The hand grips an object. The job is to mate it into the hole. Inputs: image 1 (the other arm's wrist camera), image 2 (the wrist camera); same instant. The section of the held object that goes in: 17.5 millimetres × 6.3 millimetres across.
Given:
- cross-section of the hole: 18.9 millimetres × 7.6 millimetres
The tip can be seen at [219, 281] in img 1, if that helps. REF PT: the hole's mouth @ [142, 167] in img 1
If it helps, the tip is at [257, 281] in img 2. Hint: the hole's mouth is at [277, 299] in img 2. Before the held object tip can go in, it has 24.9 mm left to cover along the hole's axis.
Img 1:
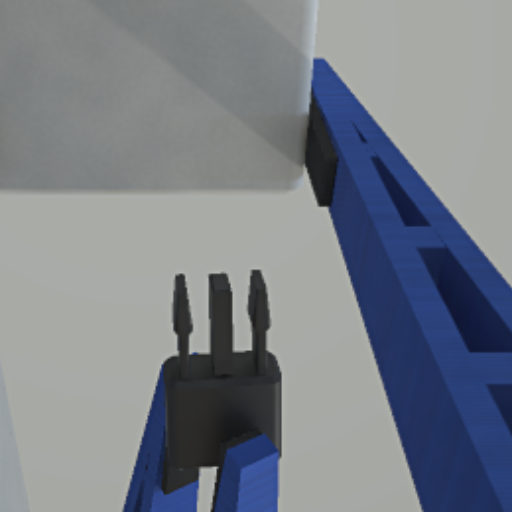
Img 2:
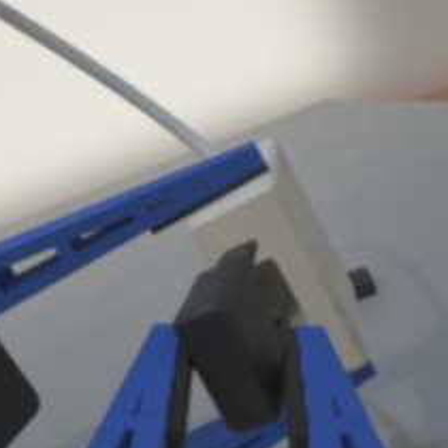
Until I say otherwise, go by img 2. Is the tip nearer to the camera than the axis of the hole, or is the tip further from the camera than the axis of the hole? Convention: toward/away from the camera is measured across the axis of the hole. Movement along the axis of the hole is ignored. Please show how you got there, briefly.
Img 2: tip at [257, 281], hole at [277, 299]
Img 1: tip at [219, 281], hole at [142, 167]
Let g be the gap along the axis, d the offset away from img 2's camera, and s the offset to the right in img 2
s ≈ -4.0 mm
In img 2 it looks -3.3 mm out along the axis: 0.38 g + 0.92 d + 0.03 s = -3.3
In img 1 it looks 20.2 mm out along the axis: 0.87 g + 0.24 d - 0.43 s = 20.2
Solving: g = 25.0 mm, d = -13.8 mm
=> Nearer
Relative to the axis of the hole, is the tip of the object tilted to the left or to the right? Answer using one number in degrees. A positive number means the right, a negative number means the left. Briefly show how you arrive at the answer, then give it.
Tip at [257, 281]
30 mm back along its center line: [233, 352]
If it were straight, that would be at [253, 351]
The difference has a component of 19.8 px to the left
At about 6.49 px/mm, that's 19.8 / 6.49 = 3.1 mm
Its back end leans asin(3.1 / 30) = 6° that way, so its tip points to the right
=> +6
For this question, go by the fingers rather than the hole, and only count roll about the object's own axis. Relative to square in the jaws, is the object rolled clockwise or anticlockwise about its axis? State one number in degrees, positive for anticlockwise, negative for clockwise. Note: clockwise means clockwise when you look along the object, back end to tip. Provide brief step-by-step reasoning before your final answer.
Across its tip, its midline runs from [243, 287] to [273, 275]
Square in the fingers, that would run from [241, 280] to [274, 282]
So it's rolled about 27° anticlockwise
=> +27
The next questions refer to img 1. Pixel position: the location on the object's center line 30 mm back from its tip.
[222, 421]
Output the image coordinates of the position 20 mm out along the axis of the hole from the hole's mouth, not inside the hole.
[142, 269]
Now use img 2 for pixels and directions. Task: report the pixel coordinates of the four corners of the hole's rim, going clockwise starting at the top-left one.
[241, 271], [272, 255], [311, 326], [281, 340]
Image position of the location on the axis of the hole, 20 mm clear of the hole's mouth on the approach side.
[276, 337]
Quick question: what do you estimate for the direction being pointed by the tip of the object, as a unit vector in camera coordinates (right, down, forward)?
[0.14, -0.42, 0.90]
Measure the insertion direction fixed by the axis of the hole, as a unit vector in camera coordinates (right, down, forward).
[0.04, -0.42, 0.91]
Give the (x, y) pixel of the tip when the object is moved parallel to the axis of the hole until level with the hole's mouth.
[260, 239]
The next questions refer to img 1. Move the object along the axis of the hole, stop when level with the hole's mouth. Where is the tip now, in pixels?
[225, 158]
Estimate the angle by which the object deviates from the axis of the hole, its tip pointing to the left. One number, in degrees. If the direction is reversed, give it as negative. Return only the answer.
+3
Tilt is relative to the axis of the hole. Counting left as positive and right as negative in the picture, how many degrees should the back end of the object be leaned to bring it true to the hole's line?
3°
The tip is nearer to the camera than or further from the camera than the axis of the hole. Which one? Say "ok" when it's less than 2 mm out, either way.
Further
